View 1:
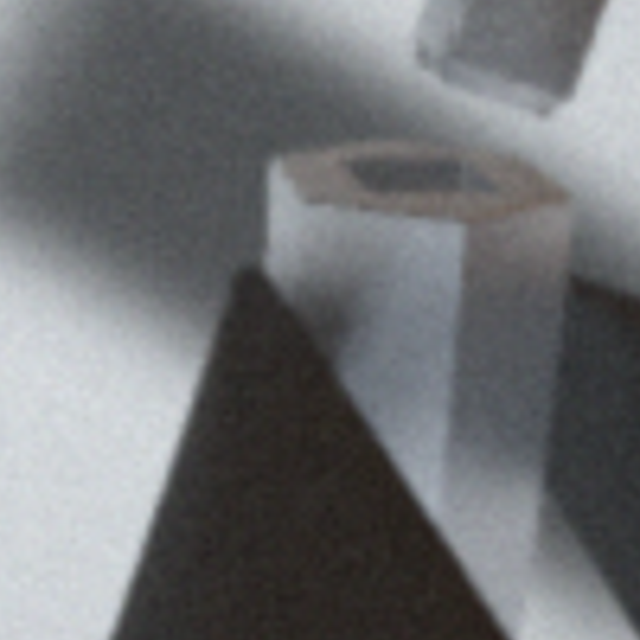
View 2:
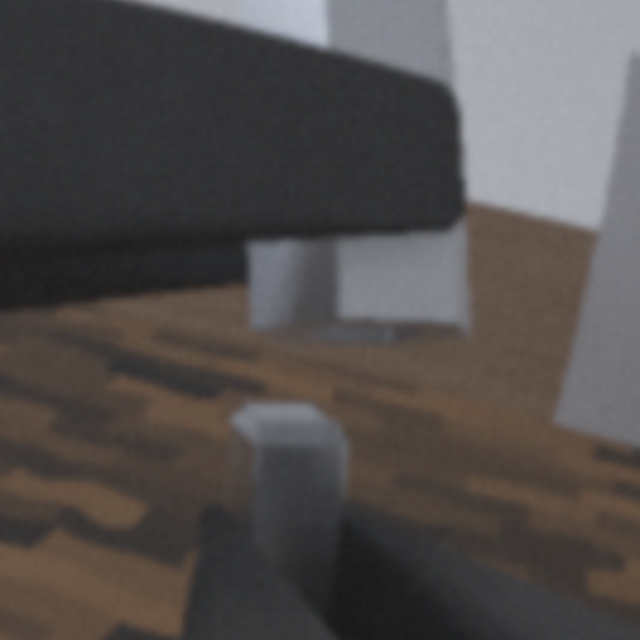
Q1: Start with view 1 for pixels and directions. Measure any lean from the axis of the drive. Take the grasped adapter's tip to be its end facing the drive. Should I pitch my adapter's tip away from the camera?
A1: Yes.
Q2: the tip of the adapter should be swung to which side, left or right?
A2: right
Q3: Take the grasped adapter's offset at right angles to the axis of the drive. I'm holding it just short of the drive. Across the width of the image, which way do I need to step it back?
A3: To the right.
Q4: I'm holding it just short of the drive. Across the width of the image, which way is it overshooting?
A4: To the left.
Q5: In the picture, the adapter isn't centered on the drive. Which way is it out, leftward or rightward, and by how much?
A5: Leftward, 2.0 mm
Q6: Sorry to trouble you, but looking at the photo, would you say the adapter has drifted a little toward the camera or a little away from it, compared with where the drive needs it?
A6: away
